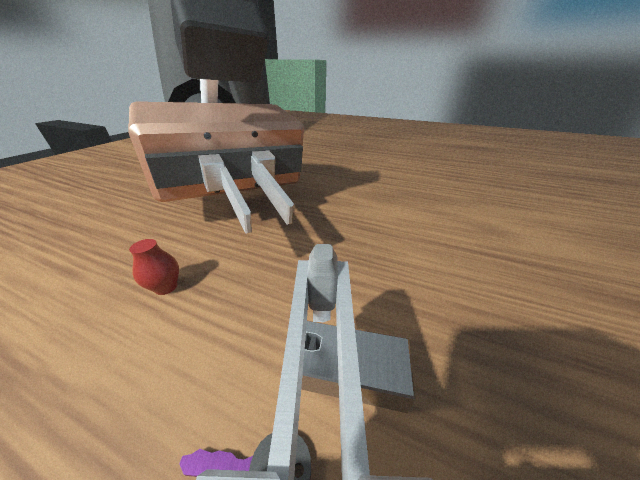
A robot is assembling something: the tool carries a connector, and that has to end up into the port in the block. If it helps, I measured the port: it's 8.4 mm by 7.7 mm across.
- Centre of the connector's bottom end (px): (321, 314)
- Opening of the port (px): (312, 341)
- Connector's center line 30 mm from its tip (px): (323, 263)
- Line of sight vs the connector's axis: 35.8°
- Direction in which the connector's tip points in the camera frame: [-0.01, 0.80, 0.60]
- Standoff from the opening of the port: 16 mm
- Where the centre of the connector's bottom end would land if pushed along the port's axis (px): (321, 335)
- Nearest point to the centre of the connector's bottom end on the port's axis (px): (311, 321)
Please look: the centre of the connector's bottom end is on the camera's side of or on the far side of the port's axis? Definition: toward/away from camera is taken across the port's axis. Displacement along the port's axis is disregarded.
Far side
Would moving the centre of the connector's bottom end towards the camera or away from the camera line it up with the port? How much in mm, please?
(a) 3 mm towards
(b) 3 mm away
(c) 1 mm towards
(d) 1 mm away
a
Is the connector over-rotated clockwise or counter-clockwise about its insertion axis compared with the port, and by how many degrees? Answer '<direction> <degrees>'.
counter-clockwise 9.7
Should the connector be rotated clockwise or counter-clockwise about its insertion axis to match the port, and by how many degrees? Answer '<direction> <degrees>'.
clockwise 9.7
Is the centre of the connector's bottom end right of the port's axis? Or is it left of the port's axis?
Right
